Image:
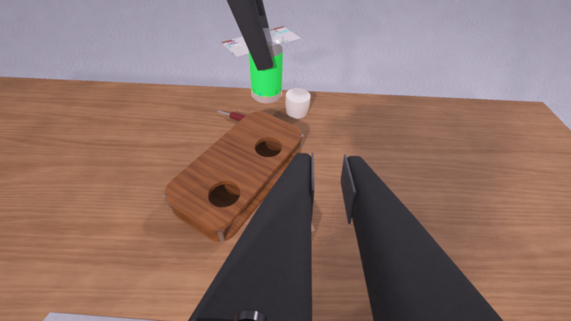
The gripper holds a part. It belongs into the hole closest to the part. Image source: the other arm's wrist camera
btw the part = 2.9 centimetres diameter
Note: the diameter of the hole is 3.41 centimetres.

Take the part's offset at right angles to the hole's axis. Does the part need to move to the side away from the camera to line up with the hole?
Yes
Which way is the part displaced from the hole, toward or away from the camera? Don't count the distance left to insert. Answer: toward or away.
toward
